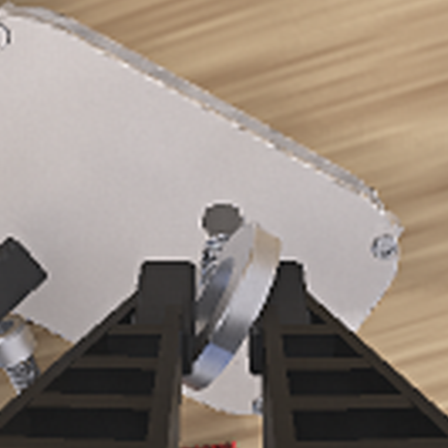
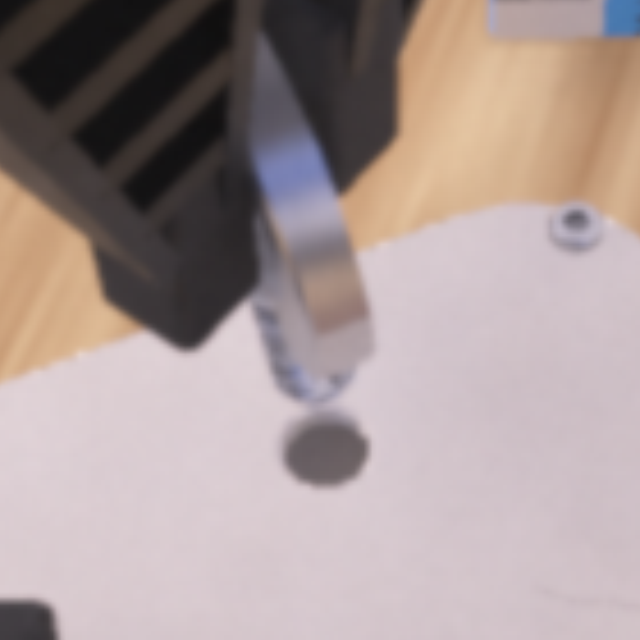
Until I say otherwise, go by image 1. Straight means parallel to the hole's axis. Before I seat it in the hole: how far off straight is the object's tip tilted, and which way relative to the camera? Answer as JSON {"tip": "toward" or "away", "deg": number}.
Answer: {"tip": "away", "deg": 5}
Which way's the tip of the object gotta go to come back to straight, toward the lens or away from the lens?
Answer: Toward
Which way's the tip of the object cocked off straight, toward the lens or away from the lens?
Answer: Away
